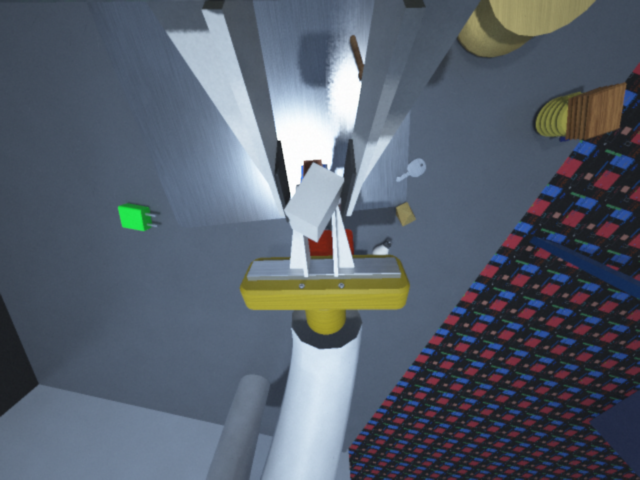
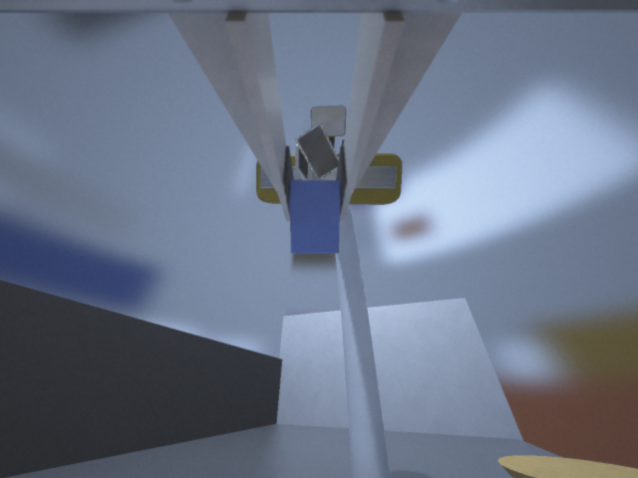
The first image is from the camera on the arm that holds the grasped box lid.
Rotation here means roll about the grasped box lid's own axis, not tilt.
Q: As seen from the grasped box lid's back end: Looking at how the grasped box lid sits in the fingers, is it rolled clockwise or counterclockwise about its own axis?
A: clockwise
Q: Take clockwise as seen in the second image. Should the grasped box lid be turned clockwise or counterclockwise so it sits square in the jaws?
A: clockwise
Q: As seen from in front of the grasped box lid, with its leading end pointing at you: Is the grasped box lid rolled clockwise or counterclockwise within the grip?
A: counterclockwise
